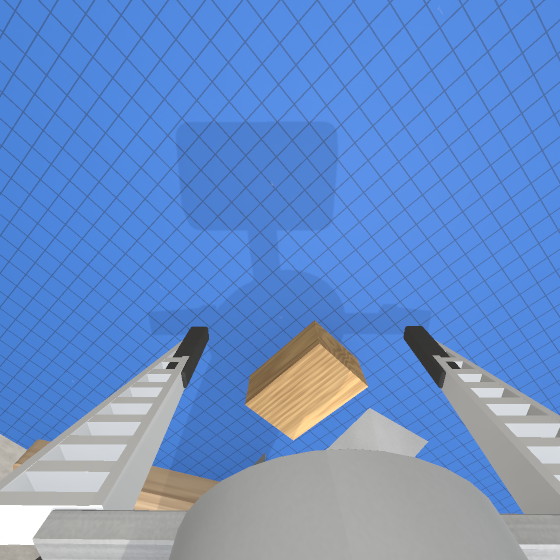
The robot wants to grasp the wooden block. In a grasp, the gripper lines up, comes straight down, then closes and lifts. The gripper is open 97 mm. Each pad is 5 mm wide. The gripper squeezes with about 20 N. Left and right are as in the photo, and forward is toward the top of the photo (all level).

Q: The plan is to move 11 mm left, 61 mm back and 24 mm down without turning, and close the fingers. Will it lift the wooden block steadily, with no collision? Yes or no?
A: No

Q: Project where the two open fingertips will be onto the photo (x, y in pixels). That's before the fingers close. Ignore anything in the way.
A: (209, 393) and (356, 393)

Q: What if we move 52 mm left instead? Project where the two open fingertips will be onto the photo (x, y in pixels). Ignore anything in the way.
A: (106, 332) and (299, 331)

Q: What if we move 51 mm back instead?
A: (217, 410) and (389, 411)

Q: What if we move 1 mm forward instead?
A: (208, 331) and (403, 331)

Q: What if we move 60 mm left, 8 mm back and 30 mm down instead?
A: (124, 318) and (282, 317)

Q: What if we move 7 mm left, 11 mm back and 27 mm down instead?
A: (210, 324) and (371, 324)
